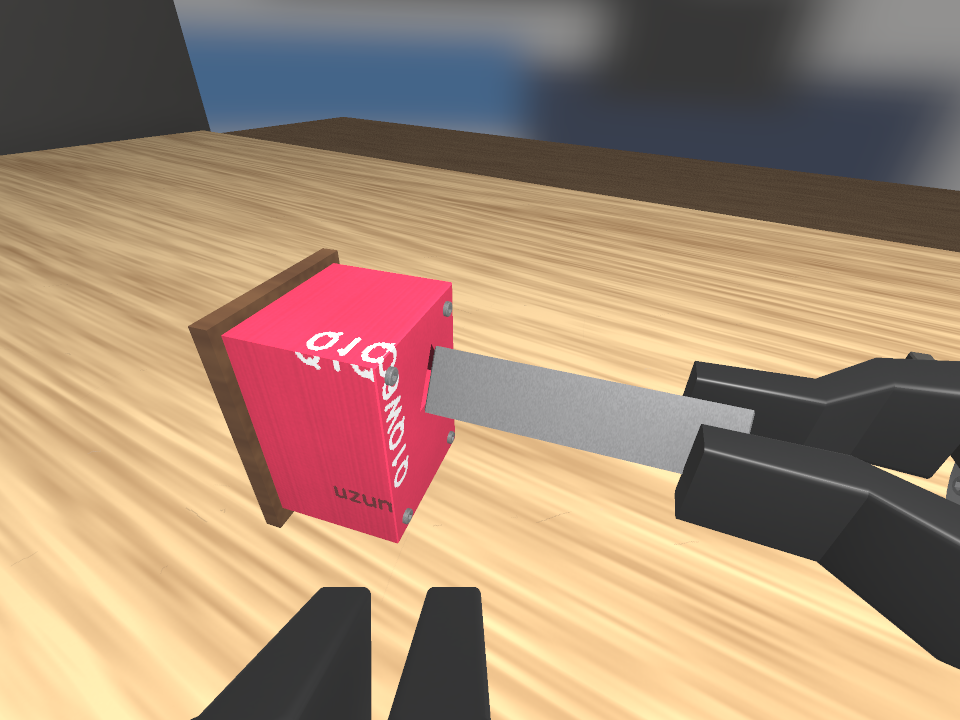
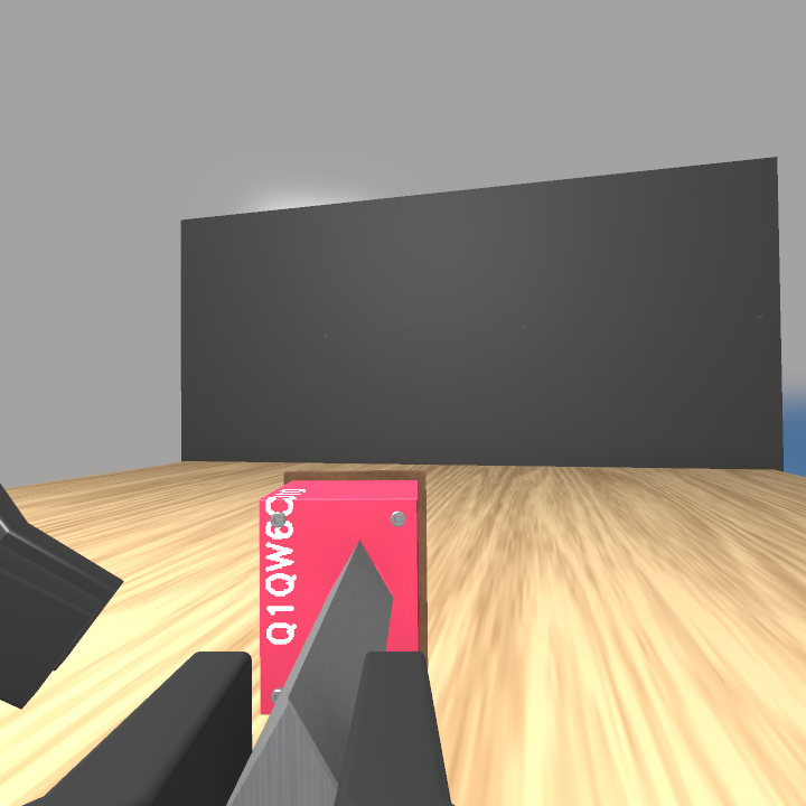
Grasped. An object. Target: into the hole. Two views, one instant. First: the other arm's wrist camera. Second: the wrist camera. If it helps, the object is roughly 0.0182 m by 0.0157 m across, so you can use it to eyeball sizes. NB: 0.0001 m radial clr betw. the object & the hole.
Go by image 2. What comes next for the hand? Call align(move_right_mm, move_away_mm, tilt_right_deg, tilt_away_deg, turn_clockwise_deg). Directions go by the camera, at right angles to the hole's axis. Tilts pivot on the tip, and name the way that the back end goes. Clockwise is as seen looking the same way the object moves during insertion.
align(-0.1, -0.1, 0, 0, 0)
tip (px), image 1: x=436, y=377
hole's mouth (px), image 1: x=432, y=376
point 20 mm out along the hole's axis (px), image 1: x=502, y=391
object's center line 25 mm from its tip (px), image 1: x=523, y=396
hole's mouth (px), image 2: x=360, y=576
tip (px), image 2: x=360, y=577
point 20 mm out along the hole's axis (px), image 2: x=351, y=603
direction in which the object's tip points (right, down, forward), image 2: [0.02, 0.01, 1.00]
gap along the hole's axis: 0.9 mm
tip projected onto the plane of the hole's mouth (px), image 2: x=360, y=576
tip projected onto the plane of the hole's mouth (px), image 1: x=433, y=376
